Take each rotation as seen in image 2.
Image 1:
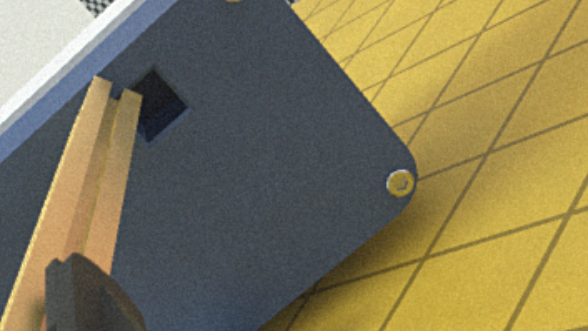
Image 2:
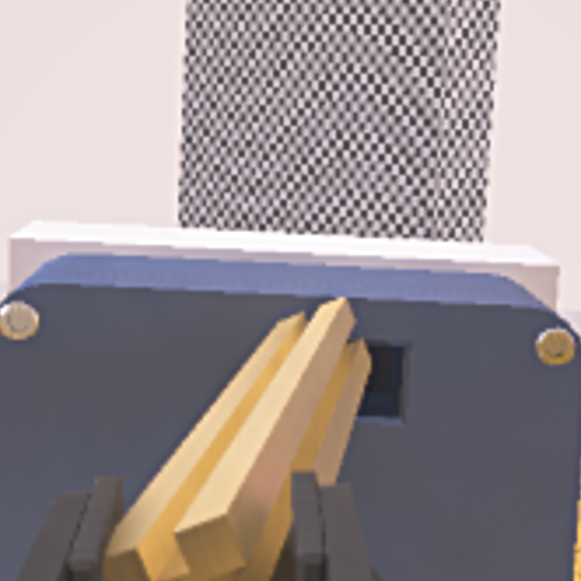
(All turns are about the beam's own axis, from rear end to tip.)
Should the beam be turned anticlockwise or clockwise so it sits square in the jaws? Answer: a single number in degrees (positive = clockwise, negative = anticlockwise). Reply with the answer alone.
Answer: 21
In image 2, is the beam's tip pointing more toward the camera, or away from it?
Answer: Away
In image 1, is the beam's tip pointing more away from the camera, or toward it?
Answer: Away
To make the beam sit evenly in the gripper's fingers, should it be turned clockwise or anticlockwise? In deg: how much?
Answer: Clockwise, 21°
